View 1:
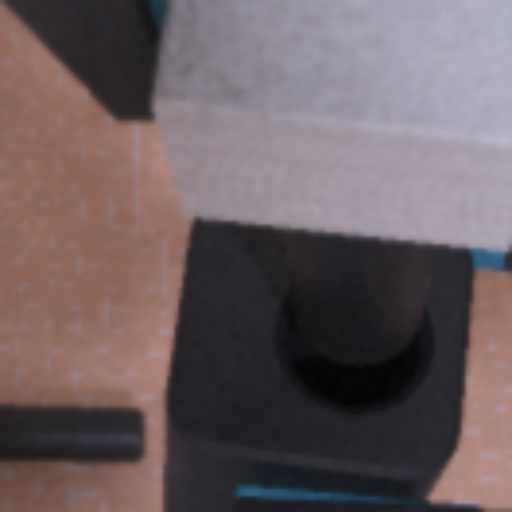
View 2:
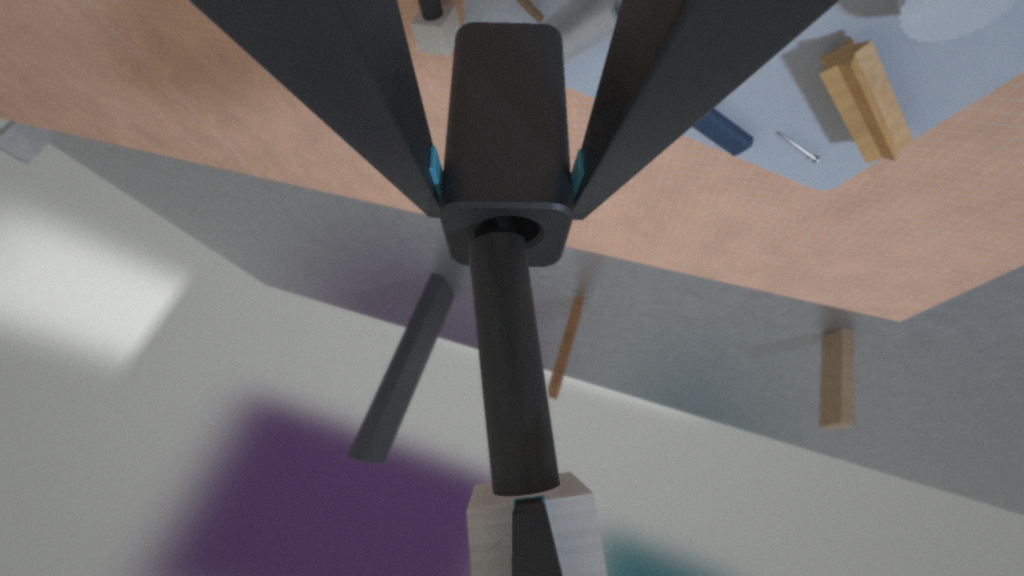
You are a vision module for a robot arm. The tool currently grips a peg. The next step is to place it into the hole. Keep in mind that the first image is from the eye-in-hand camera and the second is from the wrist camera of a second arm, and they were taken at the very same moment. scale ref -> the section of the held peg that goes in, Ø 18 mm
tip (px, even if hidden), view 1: (358, 306)
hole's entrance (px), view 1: (355, 338)
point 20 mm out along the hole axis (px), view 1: (374, 278)
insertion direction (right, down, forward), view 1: [-0.15, 0.32, 0.94]
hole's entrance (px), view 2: (509, 234)
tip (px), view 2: (495, 238)
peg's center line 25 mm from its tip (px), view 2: (505, 315)
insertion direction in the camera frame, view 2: [0.01, -0.92, 0.38]
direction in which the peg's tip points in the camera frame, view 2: [-0.12, -0.95, 0.28]
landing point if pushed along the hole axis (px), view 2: (495, 234)
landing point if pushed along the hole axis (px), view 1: (357, 310)
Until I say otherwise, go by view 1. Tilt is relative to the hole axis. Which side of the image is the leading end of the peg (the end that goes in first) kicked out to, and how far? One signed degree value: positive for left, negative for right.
-4°
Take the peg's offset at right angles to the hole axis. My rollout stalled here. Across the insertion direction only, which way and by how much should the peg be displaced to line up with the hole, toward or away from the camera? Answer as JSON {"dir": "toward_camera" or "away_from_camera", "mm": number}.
{"dir": "toward_camera", "mm": 4}
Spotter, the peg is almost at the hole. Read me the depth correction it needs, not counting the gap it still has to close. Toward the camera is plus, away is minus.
+4 mm
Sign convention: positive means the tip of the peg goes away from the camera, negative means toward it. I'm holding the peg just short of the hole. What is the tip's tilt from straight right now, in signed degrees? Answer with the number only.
9
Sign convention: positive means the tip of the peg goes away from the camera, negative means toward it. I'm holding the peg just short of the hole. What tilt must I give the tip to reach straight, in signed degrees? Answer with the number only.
-9
